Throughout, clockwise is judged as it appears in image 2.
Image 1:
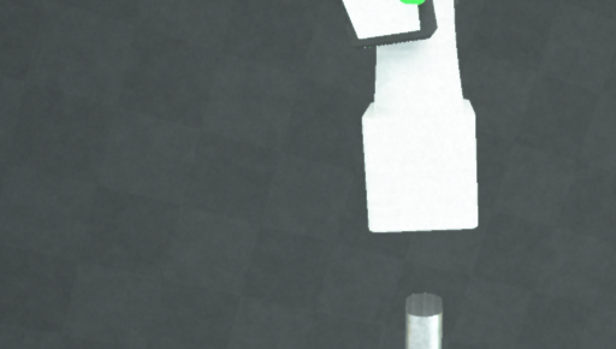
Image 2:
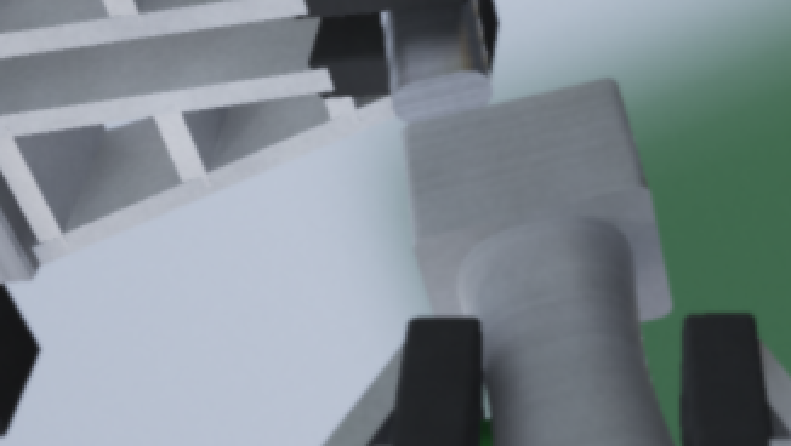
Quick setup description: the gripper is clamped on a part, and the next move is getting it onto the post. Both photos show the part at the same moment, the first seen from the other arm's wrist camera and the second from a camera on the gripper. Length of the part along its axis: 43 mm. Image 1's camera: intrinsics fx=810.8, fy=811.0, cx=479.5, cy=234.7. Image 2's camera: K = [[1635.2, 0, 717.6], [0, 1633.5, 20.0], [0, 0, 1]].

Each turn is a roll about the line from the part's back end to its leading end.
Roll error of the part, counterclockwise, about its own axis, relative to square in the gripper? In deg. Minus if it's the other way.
10

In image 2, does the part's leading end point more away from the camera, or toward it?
away

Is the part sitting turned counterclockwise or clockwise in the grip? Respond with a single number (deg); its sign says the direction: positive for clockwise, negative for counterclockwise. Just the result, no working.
-10
